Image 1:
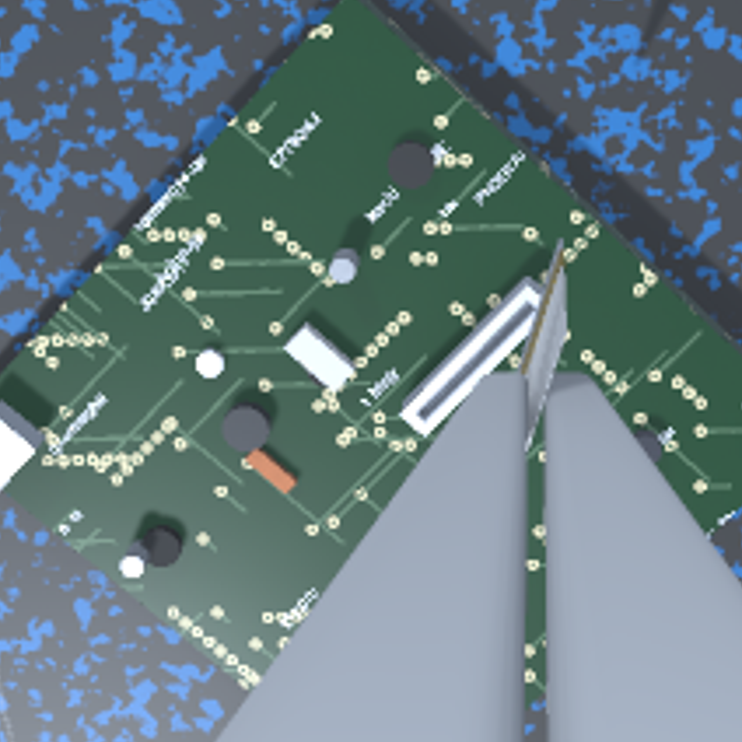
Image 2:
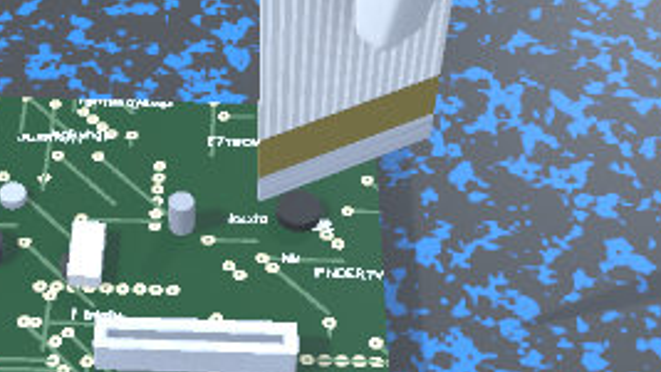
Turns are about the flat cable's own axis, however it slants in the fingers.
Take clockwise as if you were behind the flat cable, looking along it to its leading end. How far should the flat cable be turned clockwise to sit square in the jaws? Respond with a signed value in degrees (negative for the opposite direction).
-16.9
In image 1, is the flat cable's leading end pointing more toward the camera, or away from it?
away
